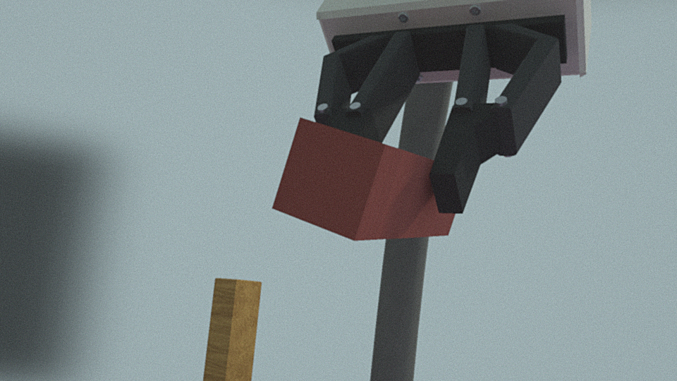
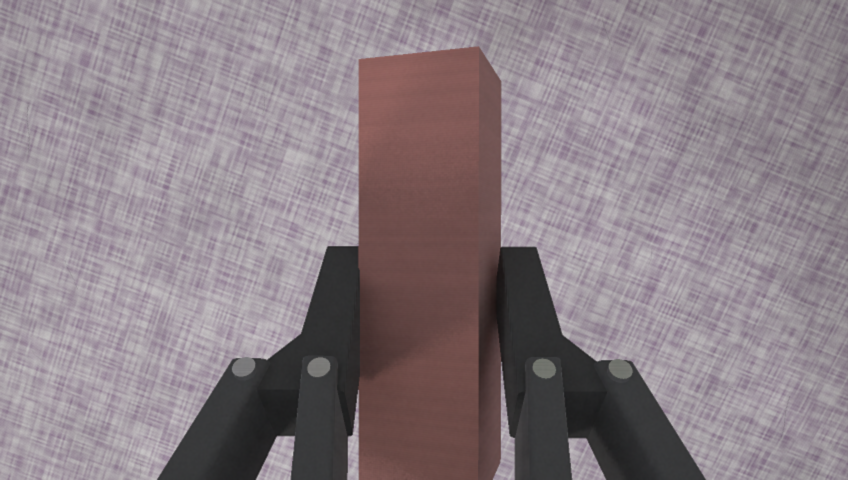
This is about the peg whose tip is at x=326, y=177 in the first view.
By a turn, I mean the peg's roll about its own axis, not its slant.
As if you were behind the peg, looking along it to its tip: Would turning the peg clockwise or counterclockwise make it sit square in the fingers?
clockwise
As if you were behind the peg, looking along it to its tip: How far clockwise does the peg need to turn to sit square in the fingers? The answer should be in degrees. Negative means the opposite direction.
+17
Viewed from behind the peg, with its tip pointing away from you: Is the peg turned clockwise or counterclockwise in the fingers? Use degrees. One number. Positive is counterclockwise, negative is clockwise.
+17
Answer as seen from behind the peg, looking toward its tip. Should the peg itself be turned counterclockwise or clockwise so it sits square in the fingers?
clockwise
